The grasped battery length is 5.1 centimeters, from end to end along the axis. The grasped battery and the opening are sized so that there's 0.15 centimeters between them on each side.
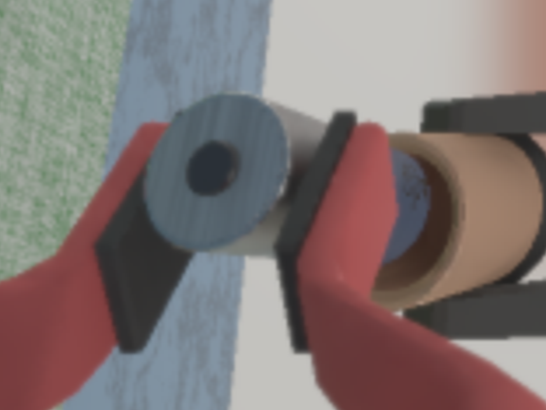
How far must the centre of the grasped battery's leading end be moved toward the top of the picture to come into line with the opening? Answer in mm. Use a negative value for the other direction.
-1.9
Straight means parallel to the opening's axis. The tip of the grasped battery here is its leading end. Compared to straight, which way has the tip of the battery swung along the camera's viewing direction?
Away from the camera
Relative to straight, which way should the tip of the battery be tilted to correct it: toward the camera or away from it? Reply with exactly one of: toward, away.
toward
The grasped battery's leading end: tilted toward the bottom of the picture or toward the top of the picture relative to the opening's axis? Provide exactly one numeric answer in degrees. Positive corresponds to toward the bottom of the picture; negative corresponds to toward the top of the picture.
+5.5
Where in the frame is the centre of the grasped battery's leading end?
[377, 206]
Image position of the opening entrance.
[389, 220]
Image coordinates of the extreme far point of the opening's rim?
[330, 227]
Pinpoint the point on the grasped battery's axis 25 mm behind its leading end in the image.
[309, 190]
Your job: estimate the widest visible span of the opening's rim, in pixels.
143
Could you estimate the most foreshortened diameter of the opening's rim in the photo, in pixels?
116
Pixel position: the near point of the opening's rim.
[449, 212]
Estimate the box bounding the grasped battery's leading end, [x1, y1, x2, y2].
[324, 149, 429, 266]
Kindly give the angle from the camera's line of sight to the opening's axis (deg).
23.3
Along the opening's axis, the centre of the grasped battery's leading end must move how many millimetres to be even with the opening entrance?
4.7 mm
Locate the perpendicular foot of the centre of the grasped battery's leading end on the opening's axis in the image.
[375, 222]
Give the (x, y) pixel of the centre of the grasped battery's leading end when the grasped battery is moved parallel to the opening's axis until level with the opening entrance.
[391, 205]
